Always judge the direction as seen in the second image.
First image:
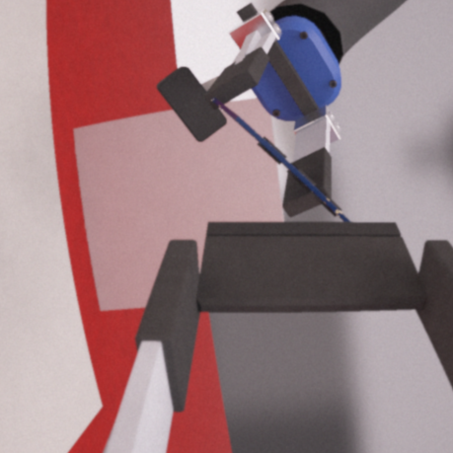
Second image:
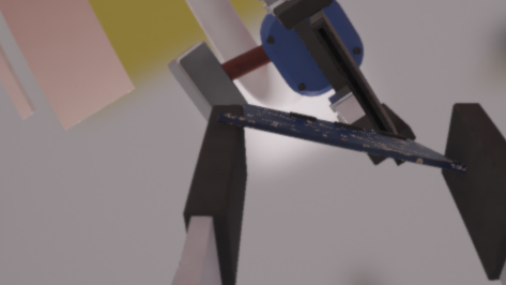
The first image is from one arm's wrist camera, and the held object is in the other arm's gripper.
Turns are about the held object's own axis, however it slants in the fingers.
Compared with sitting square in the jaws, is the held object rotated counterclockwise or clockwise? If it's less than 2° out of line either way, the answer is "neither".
clockwise
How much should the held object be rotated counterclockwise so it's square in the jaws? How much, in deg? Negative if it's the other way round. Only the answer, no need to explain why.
12.6
